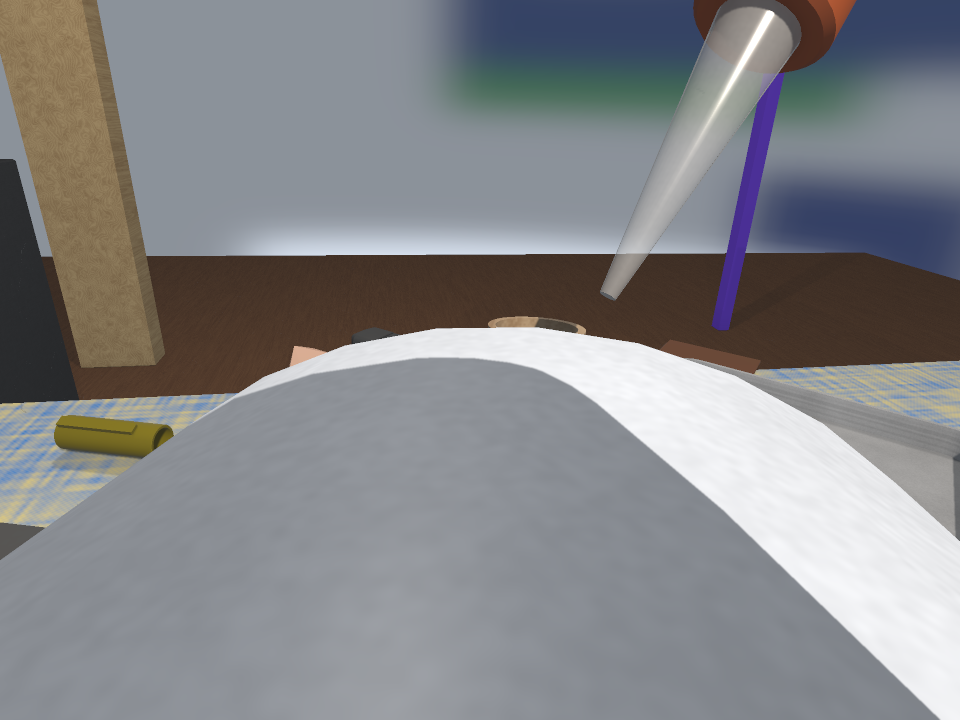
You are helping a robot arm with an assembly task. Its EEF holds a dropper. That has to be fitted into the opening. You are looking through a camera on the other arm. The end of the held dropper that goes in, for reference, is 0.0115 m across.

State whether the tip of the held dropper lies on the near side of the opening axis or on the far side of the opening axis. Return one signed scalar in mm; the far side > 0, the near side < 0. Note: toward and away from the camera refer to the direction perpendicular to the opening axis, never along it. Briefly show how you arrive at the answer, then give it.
Tip at (607, 296), opening at (536, 326)
Gap along the axis ≈ 10.6 mm
Pushed straight in, it lands at (599, 372)
Its miss has a component of 39.7 px to the near side
Scale that way ≈ 1.48 px/mm
Offset = 39.7 / 1.48 = 26.8 mm
Final answer: -26.8
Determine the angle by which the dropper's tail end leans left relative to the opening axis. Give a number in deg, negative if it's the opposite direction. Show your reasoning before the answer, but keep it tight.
Tip at (607, 296)
30 mm back along its center line: (717, 99)
If it were straight, that would be at (634, 45)
The difference has a component of 99.4 px right
At about 8.22 px/mm, that's 99.4 / 8.22 = 12.1 mm
Its tail end leans asin(12.1 / 30) = 24° that way, so its tip points left
Final answer: -24
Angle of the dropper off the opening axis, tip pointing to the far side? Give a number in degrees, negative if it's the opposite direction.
-20
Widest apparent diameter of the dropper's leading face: 18 px
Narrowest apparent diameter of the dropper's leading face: 4 px
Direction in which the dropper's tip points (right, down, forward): [-0.49, 0.87, -0.02]
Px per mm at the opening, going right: 5.4
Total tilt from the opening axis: 31°
